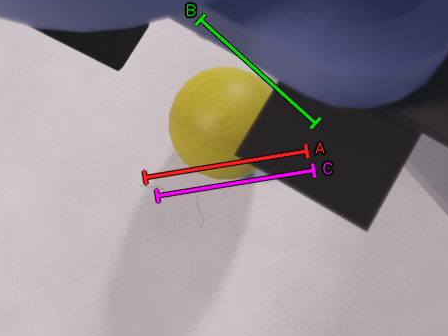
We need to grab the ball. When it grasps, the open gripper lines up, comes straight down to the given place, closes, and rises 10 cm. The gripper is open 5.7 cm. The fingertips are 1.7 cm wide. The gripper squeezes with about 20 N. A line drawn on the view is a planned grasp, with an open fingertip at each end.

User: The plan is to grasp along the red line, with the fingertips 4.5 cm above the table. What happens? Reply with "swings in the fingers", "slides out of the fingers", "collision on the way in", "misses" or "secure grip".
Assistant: misses
